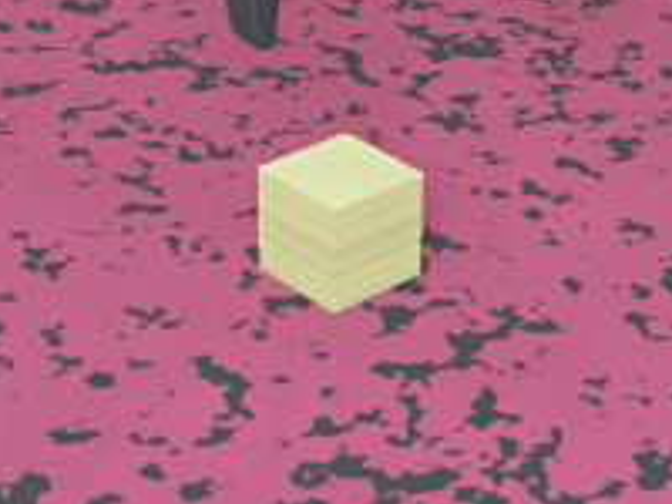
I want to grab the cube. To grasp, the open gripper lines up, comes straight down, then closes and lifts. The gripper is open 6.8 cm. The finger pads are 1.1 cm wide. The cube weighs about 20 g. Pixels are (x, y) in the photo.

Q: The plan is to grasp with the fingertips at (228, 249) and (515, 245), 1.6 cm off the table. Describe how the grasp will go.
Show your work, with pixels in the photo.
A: Way in: clear.
The fingers overlap it by 1.2 cm from their tips.
They meet a corner or a slope.
That's too steep for friction to hold.
Answer: It slips out as the fingers close.
